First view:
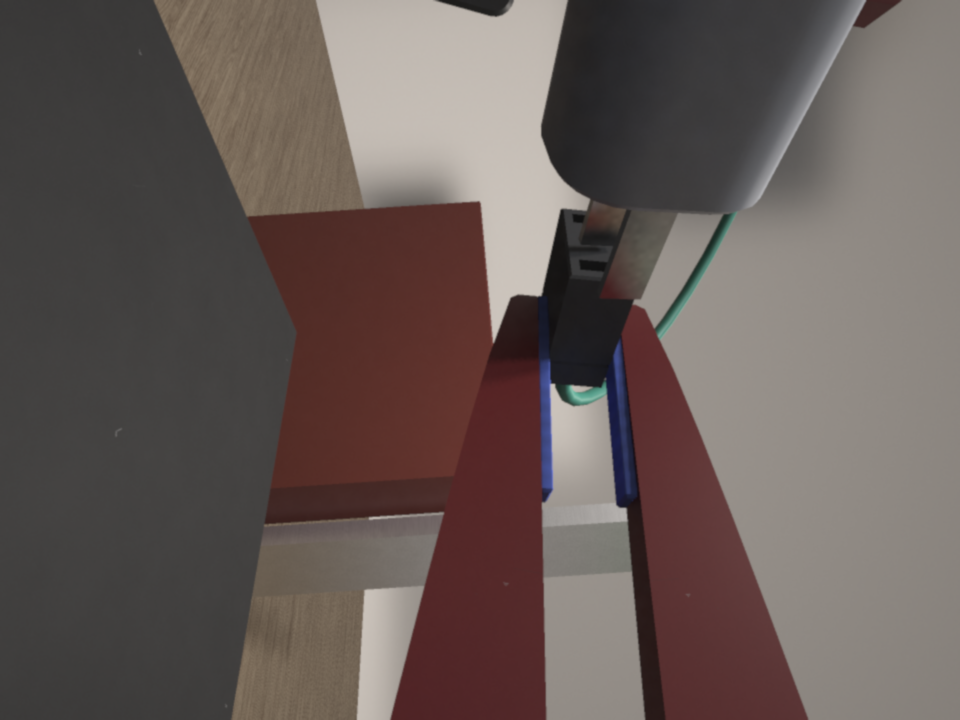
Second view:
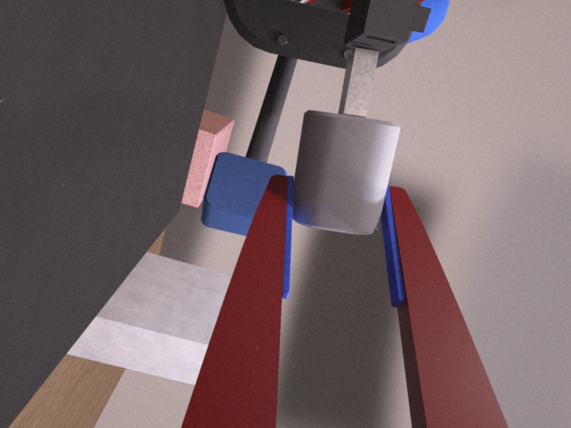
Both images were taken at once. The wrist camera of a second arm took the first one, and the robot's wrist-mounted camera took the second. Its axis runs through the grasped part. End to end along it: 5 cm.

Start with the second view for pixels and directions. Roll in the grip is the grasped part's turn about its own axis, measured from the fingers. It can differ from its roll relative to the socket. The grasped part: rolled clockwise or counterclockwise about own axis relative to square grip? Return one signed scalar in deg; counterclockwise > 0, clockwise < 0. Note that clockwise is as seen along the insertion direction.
3.7

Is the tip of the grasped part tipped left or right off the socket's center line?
Left

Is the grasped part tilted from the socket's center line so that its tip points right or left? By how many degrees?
2.0° left

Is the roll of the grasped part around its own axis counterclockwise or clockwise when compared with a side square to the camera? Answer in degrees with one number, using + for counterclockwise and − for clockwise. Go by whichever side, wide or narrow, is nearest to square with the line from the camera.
-8.6

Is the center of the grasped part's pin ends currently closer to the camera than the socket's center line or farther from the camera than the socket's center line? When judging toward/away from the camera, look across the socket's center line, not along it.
Farther

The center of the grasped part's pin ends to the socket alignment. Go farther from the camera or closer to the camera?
Closer

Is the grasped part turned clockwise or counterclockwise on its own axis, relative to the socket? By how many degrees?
7.4° counterclockwise

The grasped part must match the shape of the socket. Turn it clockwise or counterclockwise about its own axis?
Clockwise

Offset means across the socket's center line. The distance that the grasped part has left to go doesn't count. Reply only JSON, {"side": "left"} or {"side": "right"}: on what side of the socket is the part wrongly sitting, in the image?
{"side": "left"}

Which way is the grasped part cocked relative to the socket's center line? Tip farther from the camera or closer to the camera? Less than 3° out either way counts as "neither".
neither
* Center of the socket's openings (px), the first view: x=598, y=242
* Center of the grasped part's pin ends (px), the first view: x=607, y=269
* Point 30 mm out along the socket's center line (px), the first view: x=654, y=47
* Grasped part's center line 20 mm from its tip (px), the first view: x=651, y=147
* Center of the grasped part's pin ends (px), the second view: x=362, y=52
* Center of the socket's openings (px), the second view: x=372, y=43
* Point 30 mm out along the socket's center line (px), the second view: x=346, y=157
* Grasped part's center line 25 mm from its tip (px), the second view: x=346, y=141
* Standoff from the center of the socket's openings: 0.9 mm
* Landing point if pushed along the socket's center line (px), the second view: x=363, y=48
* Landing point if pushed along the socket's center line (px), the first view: x=606, y=274

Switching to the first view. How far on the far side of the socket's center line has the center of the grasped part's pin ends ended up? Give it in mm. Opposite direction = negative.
-7.7

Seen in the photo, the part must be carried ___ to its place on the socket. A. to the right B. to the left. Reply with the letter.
B

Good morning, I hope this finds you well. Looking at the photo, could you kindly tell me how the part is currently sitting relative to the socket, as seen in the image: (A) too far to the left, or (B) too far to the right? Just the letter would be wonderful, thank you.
B
